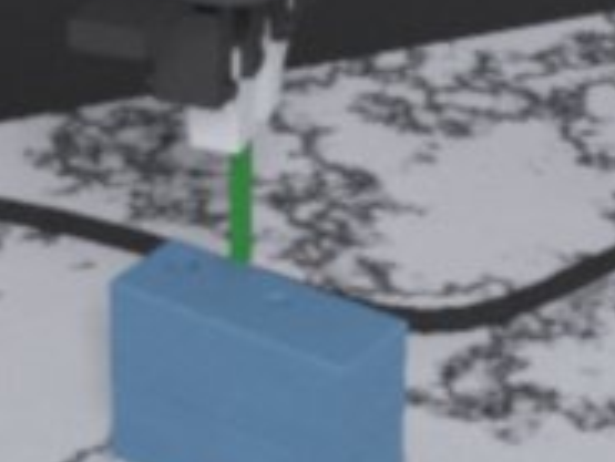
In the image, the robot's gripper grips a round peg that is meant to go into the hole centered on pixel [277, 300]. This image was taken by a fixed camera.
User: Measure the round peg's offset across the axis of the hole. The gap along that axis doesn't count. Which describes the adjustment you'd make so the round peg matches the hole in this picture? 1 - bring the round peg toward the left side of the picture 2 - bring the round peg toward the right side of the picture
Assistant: 2

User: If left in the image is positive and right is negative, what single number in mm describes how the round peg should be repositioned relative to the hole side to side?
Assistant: -7.8 mm

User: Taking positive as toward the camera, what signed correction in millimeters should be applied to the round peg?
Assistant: +4.8 mm

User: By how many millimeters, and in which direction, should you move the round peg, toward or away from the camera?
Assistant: 4.8 mm toward the camera
